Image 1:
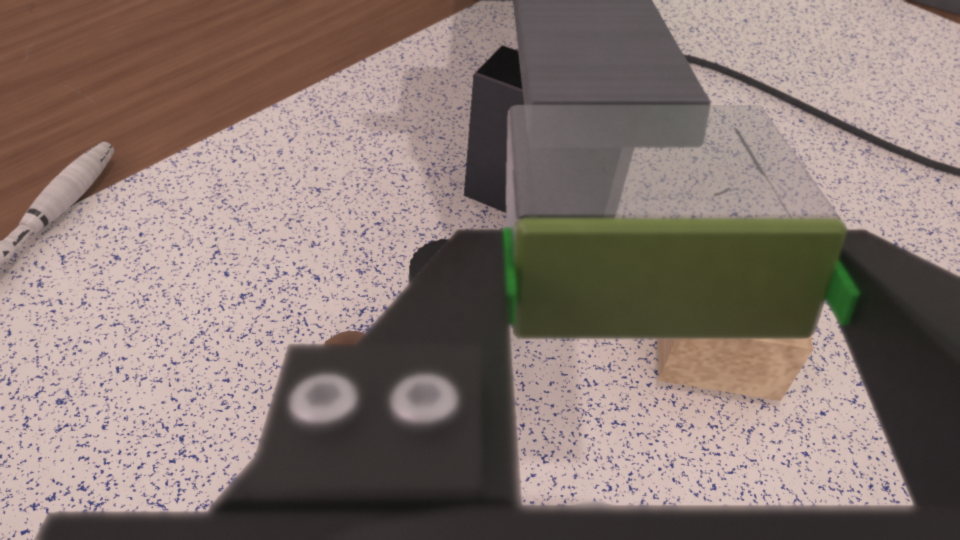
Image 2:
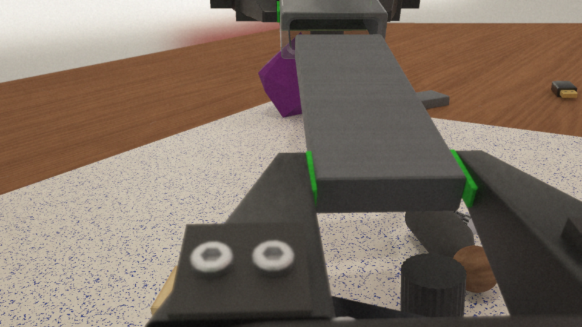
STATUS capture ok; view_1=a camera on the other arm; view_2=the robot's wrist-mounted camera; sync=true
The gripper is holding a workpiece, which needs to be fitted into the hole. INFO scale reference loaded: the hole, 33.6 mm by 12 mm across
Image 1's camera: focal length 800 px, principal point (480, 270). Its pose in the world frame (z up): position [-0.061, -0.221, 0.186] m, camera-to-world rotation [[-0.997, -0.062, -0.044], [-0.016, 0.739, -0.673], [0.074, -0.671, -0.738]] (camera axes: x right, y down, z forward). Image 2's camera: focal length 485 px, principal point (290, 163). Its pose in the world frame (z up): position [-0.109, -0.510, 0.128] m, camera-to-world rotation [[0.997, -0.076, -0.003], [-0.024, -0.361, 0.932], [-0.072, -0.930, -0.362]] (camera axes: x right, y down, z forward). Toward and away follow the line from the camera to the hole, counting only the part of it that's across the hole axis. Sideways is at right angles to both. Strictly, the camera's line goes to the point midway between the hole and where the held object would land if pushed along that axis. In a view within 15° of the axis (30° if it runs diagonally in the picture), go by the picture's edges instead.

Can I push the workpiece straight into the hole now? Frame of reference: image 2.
Yes. It's lined up and straight, so push it straight in.

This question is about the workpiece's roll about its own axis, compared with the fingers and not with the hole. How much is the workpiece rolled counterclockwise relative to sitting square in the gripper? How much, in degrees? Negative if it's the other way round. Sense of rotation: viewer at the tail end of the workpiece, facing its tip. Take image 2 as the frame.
0.0
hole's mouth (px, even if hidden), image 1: (630, 156)
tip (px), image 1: (618, 124)
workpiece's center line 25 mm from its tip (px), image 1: (600, 70)
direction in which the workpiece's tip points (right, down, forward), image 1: [0.00, 0.58, -0.82]
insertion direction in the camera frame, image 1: [0.00, 0.58, -0.82]
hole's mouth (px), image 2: (333, 36)
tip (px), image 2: (338, 46)
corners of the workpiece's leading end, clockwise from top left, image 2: (295, 34), (382, 33), (379, 58), (294, 59)
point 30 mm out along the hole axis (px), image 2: (344, 66)
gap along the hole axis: 11.9 mm
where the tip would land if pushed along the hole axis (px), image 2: (334, 35)
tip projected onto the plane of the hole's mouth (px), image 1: (628, 155)
